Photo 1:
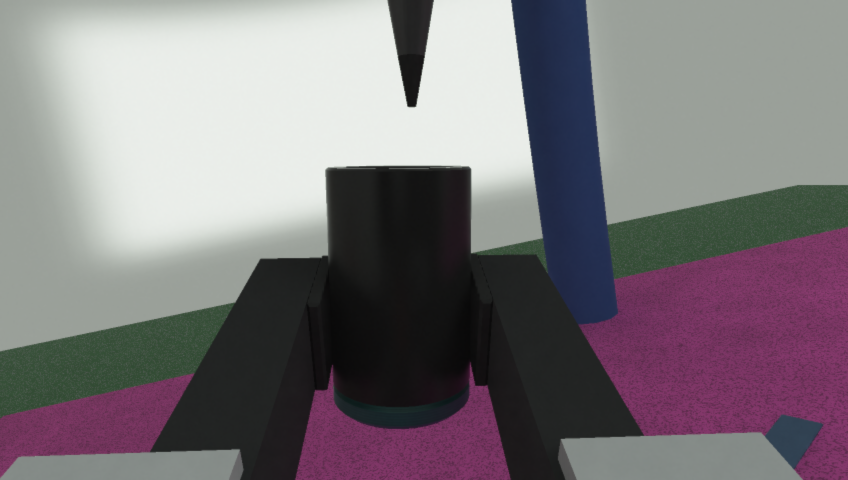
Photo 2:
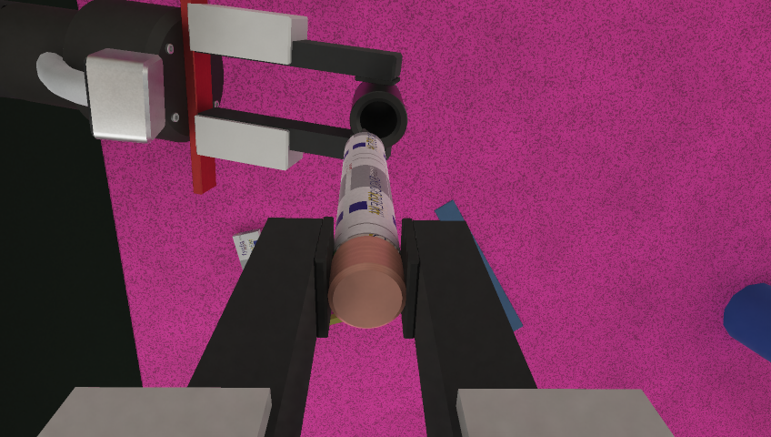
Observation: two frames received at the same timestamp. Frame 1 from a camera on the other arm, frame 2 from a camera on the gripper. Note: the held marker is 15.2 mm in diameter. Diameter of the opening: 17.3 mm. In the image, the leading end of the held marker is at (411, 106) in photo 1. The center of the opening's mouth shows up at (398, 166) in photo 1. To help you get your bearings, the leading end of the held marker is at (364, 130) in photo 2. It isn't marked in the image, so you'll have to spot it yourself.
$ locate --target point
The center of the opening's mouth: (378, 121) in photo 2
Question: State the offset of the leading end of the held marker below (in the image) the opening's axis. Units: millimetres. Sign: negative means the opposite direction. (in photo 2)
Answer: 2
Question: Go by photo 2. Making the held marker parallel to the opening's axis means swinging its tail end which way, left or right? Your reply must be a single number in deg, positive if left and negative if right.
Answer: 1
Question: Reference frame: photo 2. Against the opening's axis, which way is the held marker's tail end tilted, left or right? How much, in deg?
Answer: Right, 1°
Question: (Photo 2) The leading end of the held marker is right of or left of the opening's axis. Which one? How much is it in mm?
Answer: Left, 7 mm
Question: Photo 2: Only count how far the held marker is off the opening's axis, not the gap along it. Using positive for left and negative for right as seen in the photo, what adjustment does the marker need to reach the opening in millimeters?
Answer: -7 mm
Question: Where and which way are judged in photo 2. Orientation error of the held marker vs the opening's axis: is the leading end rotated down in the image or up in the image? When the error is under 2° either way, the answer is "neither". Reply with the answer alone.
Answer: neither
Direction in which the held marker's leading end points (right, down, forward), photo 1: [0.01, 0.99, 0.15]
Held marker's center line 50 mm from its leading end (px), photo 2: (364, 166)
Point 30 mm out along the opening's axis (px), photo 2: (379, 138)
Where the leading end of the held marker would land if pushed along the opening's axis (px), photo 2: (364, 124)
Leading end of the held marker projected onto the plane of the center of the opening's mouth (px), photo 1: (412, 167)
